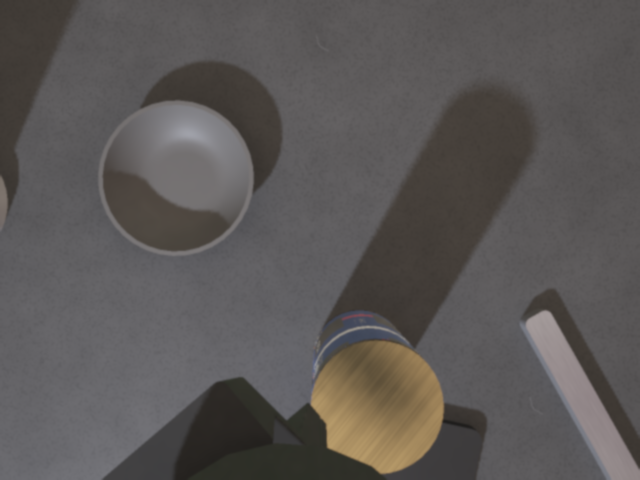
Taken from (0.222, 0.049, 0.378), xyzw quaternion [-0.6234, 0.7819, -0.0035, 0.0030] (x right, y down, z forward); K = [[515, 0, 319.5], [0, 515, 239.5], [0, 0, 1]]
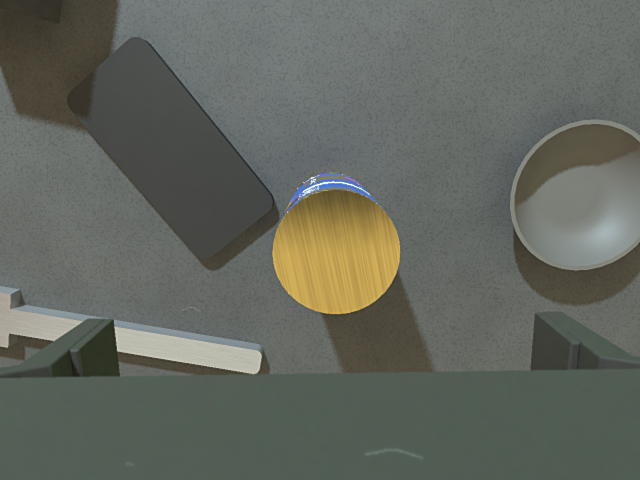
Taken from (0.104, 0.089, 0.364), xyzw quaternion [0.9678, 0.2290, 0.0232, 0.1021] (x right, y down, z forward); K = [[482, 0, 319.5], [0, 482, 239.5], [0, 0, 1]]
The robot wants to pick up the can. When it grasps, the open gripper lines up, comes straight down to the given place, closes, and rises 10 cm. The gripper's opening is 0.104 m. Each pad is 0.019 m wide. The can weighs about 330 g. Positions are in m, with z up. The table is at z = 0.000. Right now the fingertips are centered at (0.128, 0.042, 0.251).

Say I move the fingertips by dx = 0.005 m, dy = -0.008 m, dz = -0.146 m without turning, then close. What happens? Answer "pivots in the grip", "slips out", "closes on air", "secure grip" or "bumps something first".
secure grip
